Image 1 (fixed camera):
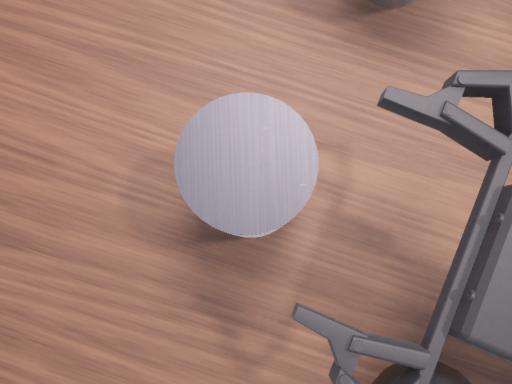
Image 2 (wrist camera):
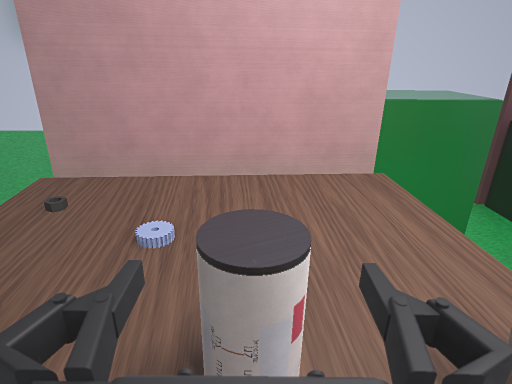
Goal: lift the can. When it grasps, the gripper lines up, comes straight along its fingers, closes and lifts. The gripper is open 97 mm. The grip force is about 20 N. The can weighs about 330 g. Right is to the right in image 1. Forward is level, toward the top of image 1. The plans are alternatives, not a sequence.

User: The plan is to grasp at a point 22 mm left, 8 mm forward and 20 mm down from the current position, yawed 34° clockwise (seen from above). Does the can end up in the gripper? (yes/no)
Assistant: no

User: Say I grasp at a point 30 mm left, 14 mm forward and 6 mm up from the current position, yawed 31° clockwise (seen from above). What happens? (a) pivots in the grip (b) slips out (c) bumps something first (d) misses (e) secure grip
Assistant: d

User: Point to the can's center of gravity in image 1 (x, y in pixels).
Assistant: (249, 179)

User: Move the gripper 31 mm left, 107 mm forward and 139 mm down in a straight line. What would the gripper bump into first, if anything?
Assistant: The can
